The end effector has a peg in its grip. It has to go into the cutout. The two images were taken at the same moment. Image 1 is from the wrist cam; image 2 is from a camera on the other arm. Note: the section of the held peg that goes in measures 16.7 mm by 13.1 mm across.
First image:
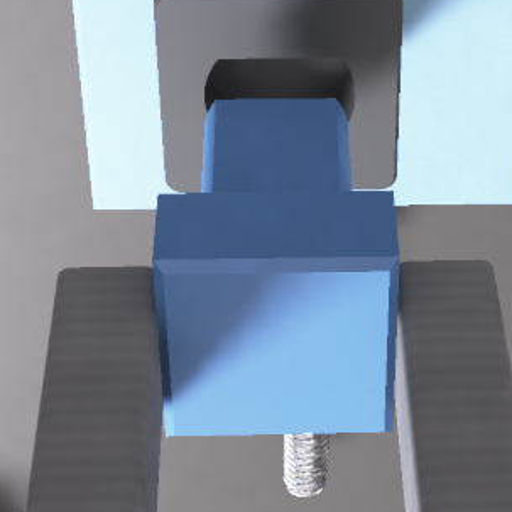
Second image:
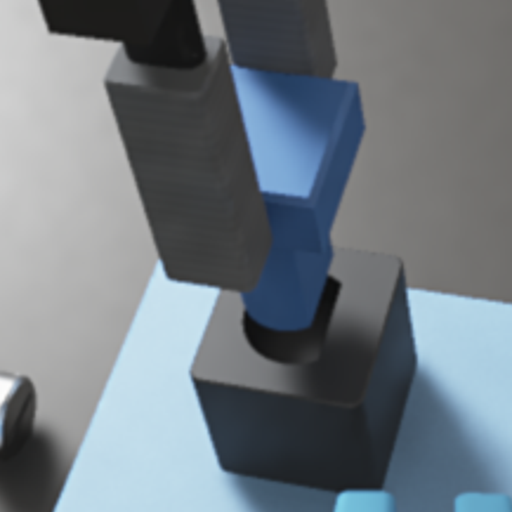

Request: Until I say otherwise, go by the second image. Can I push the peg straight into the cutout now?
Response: Yes. It's lined up and straight, so push it straight in.

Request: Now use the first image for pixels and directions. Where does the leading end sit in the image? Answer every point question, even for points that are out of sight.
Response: [276, 129]

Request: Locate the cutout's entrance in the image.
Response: [280, 97]

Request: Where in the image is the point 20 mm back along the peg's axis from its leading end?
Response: [277, 236]

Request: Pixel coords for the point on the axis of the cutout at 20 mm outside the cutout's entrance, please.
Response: [282, 198]

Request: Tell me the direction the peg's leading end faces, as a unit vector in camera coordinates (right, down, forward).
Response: [-0.05, -0.62, 0.78]

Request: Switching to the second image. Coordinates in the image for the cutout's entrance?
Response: [298, 315]

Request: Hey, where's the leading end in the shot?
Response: [294, 288]

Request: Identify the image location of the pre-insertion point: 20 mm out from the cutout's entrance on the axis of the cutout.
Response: [280, 241]

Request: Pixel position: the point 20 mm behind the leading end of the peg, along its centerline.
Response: [276, 210]

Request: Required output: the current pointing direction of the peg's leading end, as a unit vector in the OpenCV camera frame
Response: [0.08, 0.72, 0.69]

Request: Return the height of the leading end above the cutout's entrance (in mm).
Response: 7

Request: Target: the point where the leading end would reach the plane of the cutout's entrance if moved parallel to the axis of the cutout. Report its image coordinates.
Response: [299, 313]

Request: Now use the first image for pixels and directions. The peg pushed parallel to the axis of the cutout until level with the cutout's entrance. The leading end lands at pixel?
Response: [276, 96]
